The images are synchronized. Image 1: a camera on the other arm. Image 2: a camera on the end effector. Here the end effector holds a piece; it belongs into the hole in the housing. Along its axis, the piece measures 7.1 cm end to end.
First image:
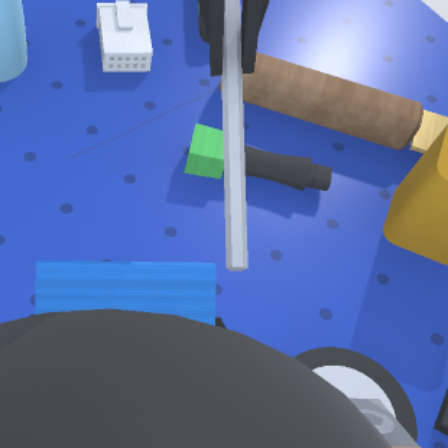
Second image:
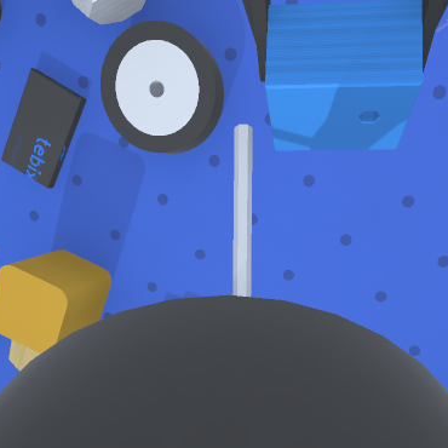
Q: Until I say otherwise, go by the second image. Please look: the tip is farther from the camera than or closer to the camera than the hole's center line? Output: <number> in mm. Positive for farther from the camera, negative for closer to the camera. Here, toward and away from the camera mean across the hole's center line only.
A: 3.1
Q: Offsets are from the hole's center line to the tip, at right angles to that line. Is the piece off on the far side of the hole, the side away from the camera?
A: Yes
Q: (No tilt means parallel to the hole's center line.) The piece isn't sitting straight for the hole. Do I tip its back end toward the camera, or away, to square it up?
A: Toward
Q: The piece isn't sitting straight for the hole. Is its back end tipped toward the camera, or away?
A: Away
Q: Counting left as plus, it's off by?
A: 28.7 mm
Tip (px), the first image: (237, 269)
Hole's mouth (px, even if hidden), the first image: (92, 267)
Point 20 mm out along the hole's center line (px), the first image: (93, 164)
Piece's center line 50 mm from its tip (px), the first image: (230, 37)
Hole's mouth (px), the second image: (369, 117)
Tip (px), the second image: (243, 126)
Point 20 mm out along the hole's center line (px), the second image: (368, 202)
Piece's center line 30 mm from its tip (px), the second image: (242, 253)
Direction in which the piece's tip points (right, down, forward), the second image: [0.01, -1.00, 0.01]
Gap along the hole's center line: 0.4 mm
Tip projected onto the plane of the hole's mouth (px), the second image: (243, 125)
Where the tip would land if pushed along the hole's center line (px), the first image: (237, 271)
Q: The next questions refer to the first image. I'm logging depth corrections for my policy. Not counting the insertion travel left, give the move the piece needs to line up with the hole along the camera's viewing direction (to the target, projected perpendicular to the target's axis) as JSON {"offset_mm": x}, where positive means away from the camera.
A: {"offset_mm": -4.2}
